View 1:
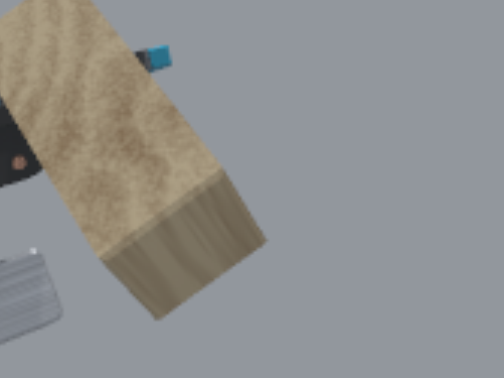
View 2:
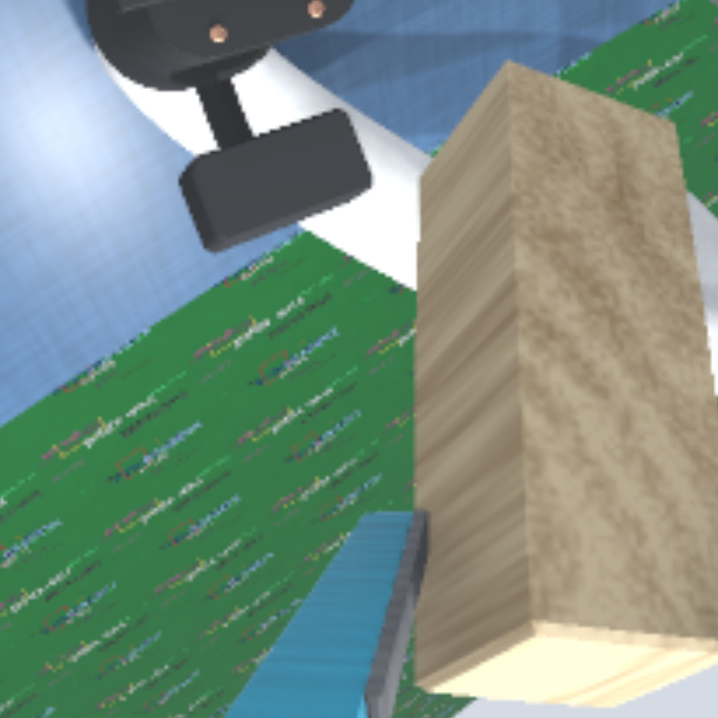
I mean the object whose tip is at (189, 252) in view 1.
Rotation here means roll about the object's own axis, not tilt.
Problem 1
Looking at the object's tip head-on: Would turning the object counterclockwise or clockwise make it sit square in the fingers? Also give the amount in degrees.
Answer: Clockwise, 32°

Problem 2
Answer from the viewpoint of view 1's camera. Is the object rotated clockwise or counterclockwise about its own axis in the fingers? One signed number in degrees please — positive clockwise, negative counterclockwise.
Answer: -32
